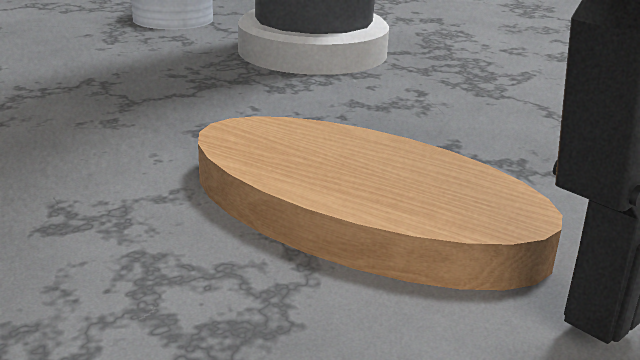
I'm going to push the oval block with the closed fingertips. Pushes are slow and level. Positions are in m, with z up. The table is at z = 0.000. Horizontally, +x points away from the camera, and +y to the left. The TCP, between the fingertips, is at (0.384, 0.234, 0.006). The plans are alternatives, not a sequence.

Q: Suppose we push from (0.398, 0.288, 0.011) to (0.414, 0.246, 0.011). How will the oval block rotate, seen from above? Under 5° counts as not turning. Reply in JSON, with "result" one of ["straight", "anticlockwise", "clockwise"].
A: {"result": "anticlockwise"}

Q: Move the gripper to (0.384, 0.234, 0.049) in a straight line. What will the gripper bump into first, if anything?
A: Nothing

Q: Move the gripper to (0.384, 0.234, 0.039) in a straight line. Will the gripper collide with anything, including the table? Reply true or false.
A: false

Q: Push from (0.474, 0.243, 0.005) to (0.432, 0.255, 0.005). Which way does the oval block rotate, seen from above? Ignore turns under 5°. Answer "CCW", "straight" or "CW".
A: CW

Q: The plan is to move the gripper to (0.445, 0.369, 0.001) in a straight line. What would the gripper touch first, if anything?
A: The oval block

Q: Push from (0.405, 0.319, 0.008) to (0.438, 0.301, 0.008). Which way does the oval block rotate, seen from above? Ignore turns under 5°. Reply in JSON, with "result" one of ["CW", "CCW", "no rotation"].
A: {"result": "no rotation"}

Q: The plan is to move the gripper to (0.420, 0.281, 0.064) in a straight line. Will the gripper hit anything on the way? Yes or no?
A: No

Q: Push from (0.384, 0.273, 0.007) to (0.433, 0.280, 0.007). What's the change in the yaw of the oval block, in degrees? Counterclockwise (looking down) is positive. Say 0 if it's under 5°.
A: 14

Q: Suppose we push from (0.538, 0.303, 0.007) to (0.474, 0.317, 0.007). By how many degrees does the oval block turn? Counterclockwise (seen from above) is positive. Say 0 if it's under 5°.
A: 19

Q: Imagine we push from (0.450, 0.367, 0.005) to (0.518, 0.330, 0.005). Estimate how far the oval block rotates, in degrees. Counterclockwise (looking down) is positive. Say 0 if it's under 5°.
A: -30

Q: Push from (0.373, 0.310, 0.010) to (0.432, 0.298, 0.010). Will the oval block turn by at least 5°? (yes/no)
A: no

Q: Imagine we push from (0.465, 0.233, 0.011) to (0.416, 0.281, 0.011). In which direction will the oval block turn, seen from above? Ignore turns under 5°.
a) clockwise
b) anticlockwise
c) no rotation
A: a

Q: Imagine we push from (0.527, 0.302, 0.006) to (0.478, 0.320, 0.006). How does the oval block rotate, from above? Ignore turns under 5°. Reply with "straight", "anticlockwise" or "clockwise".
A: anticlockwise

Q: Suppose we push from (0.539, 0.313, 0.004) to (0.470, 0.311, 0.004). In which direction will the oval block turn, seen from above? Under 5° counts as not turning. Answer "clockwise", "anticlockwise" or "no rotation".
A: anticlockwise

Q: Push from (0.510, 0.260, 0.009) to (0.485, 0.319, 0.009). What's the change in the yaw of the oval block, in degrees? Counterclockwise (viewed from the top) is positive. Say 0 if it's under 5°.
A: 24
